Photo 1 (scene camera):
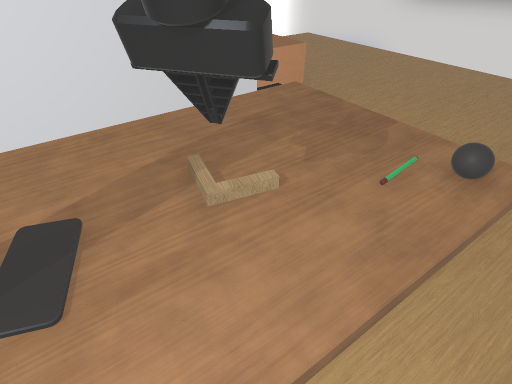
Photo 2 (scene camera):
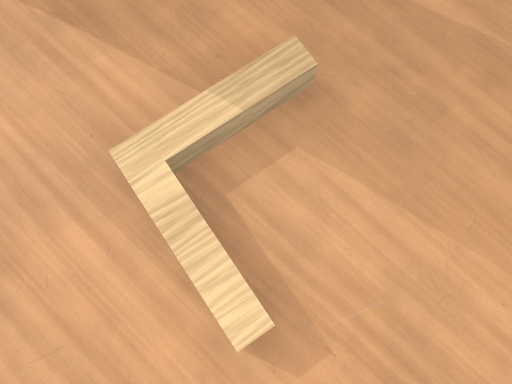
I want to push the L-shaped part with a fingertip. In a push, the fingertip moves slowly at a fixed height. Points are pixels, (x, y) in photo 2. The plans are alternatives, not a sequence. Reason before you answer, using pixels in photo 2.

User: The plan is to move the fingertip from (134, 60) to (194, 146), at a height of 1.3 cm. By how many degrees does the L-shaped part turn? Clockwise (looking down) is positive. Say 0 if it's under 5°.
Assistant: Center of mass: (210, 175)
Looking along the push, its line passes 0.1 cm left of the center of mass.
That leaves almost no lever to turn it.
Answer: 0

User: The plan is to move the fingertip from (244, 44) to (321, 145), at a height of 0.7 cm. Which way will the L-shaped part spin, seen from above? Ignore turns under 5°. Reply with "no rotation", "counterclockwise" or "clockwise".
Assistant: Center of mass: (210, 175)
Looking along the push, its line passes 5.6 cm left of the center of mass.
Pushing on the left turns it clockwise.
Answer: clockwise
